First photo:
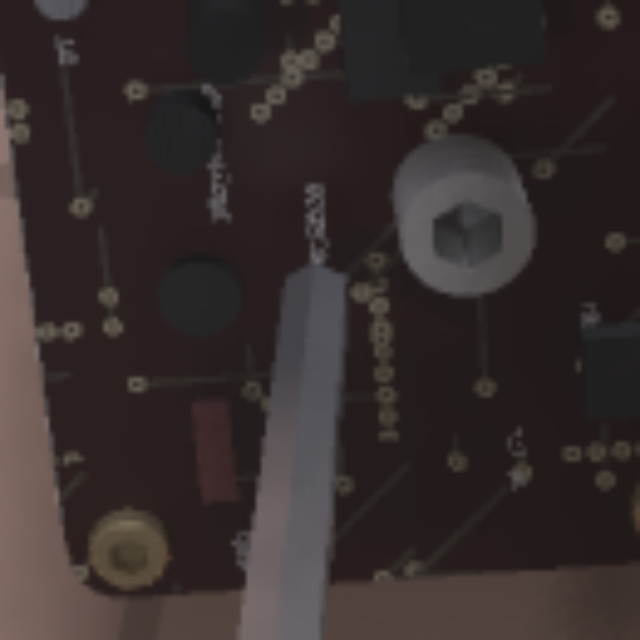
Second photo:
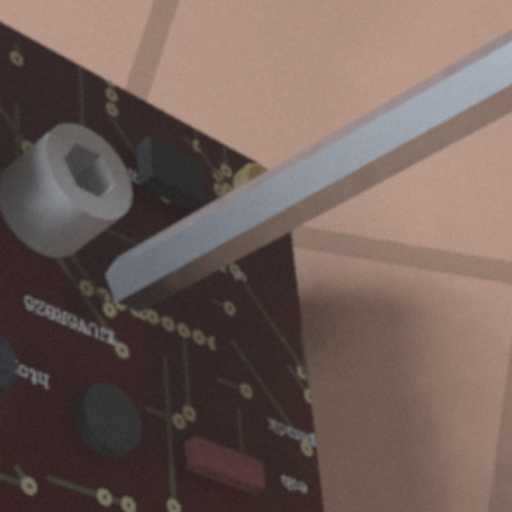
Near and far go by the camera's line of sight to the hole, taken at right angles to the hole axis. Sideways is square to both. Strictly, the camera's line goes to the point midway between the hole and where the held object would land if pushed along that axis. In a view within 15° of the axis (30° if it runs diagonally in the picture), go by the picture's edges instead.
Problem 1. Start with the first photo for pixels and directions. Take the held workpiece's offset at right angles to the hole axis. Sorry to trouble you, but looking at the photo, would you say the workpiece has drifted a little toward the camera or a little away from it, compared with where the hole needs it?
away

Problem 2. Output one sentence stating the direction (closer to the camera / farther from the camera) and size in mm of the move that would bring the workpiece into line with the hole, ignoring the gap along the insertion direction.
Move it 2.2 mm closer to the camera.

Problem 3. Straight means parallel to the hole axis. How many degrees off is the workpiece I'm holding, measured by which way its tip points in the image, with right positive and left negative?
6°

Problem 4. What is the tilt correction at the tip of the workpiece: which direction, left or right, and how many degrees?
Left, 6°

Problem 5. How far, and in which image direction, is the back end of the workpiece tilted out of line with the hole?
6° to the left

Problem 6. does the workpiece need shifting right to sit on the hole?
yes

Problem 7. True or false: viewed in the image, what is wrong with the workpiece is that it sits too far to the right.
False
